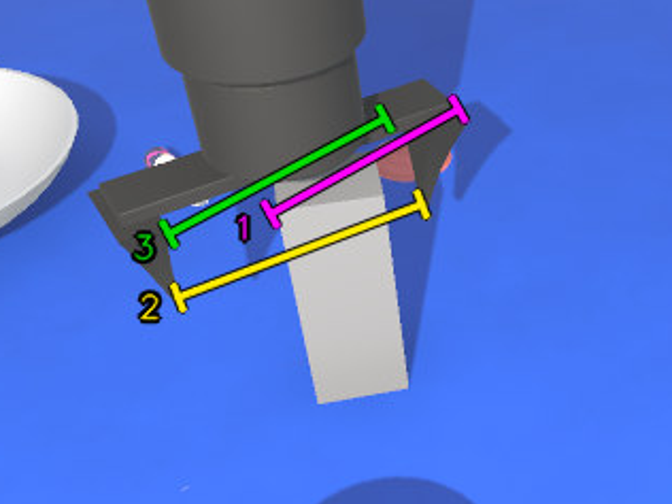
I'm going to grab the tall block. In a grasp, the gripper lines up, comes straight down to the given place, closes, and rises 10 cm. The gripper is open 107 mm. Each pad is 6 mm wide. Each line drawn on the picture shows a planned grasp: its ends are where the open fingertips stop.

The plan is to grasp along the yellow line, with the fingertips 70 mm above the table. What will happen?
It's held firmly, and lifts cleanly.
